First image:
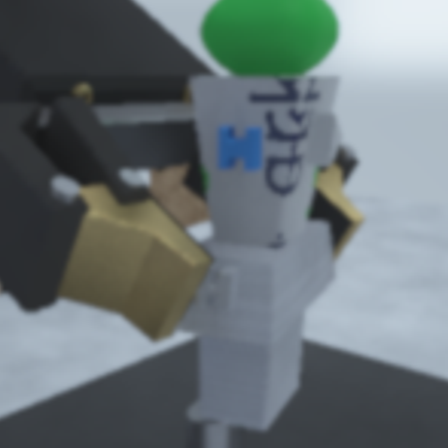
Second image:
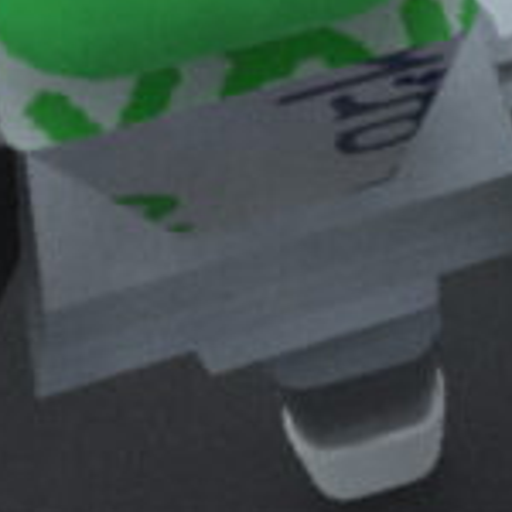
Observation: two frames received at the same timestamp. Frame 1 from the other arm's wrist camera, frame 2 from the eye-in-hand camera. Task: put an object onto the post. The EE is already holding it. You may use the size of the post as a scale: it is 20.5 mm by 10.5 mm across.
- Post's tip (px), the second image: [349, 327]
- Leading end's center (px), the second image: [309, 269]
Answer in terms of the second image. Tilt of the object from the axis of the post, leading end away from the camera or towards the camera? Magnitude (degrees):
0.0°
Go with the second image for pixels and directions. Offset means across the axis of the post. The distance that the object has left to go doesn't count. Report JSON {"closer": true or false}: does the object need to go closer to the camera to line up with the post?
{"closer": true}
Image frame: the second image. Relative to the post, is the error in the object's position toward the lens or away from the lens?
Away from the lens
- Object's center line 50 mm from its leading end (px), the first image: [262, 182]
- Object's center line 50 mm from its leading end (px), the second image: [255, 75]
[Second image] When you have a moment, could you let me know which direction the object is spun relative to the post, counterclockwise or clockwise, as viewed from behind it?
Counterclockwise
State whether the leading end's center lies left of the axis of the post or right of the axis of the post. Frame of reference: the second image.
Left
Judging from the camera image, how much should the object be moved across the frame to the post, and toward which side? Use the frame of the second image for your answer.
2.8 mm toward the right
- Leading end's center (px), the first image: [250, 401]
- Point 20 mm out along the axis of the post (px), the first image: [220, 326]
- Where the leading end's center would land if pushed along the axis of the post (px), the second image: [310, 272]
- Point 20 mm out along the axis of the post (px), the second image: [338, 274]
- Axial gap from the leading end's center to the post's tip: 1.2 mm
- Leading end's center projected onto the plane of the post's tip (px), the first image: [250, 405]
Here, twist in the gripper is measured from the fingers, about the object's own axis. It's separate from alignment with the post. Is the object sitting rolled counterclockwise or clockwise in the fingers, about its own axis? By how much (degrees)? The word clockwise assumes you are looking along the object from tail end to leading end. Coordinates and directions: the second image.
Counterclockwise, 17.4°
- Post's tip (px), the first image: [218, 404]
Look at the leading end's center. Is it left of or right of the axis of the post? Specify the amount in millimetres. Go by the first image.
Right, 7.7 mm
